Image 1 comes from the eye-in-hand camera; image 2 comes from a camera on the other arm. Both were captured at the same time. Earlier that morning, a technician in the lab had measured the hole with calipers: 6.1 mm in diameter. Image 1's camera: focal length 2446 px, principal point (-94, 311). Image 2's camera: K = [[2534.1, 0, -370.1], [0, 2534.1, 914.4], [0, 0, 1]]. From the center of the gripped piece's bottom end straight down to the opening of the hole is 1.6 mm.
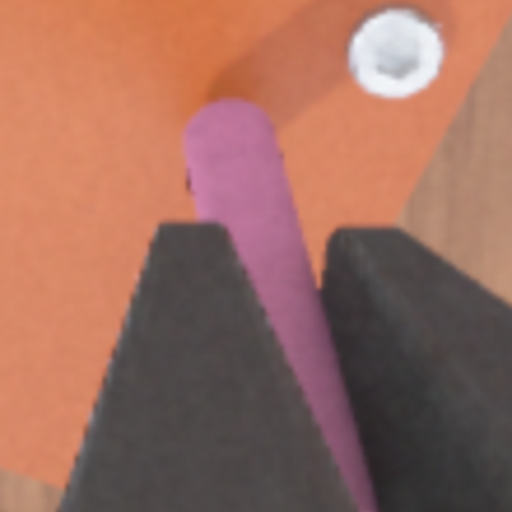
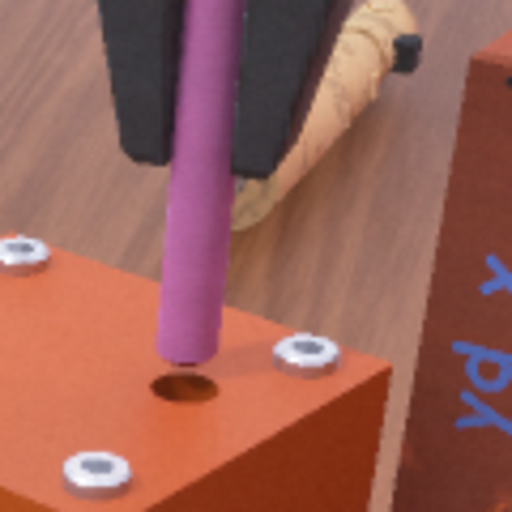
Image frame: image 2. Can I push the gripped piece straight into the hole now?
No. Tilt the gripped piece's rear end 4 degrees farther from the camera, pivoting on its tip. Shift the gripped piece 3.3 mm closer to the camera. Then guide it straight in.
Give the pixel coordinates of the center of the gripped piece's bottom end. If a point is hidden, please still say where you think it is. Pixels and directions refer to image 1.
(227, 134)
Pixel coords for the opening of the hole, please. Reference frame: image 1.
(234, 171)
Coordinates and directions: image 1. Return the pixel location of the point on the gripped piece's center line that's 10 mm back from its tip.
(249, 223)
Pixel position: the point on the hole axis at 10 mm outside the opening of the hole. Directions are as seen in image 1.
(257, 248)
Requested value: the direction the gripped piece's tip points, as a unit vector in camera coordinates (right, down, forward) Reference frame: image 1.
[-0.01, -0.56, 0.83]
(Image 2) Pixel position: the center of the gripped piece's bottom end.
(186, 354)
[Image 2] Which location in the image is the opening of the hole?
(185, 388)
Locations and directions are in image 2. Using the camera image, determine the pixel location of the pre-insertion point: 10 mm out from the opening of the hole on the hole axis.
(197, 280)
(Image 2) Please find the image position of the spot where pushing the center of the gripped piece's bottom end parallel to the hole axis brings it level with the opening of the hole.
(184, 371)
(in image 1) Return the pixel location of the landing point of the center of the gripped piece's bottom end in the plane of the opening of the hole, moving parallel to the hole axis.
(224, 123)
